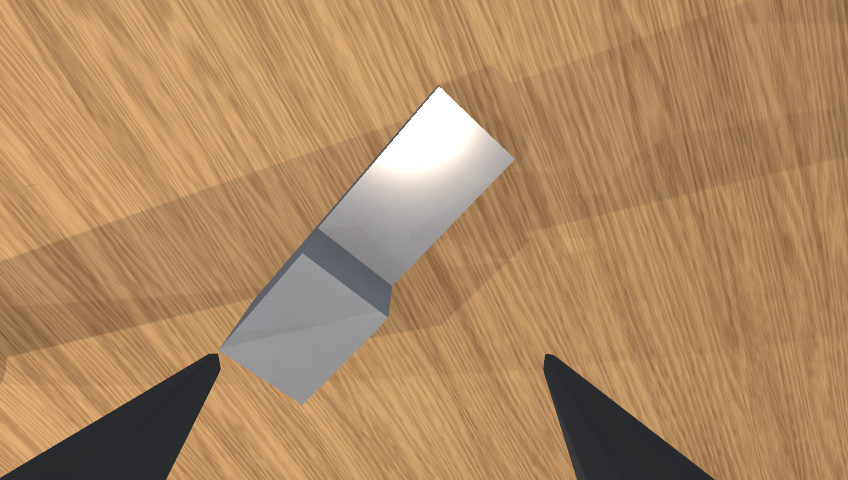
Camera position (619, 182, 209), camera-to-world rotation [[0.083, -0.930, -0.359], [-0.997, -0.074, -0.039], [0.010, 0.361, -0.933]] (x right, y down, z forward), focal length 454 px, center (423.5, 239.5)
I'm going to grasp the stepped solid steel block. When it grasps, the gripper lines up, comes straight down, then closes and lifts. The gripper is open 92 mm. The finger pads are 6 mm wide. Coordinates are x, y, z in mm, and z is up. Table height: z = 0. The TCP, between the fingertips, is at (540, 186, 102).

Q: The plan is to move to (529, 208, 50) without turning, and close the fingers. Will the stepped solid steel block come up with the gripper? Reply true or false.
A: false

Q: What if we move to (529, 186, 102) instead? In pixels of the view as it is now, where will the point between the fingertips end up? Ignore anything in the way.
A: (380, 392)

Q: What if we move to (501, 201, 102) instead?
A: (328, 462)

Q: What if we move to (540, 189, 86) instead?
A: (377, 331)
